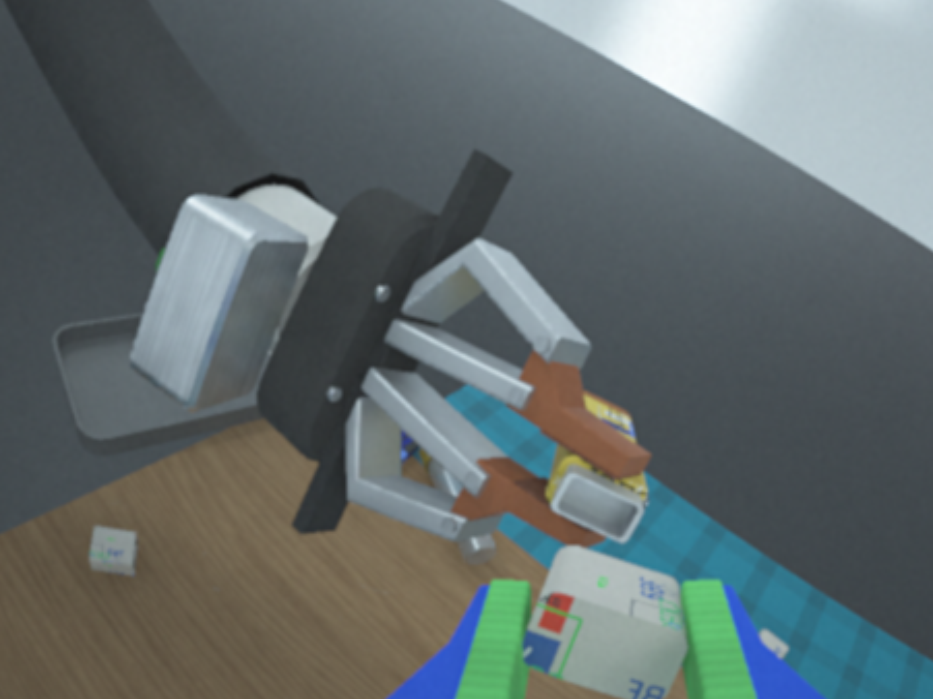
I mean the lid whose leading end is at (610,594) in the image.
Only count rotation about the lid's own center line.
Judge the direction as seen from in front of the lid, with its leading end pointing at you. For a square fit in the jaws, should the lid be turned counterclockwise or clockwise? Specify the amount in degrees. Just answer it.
Clockwise, 20°
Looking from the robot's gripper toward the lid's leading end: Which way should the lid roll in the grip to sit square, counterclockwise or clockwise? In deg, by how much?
Counterclockwise, 20°
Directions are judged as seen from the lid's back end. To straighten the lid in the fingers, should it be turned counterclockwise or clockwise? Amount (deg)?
Counterclockwise, 20°
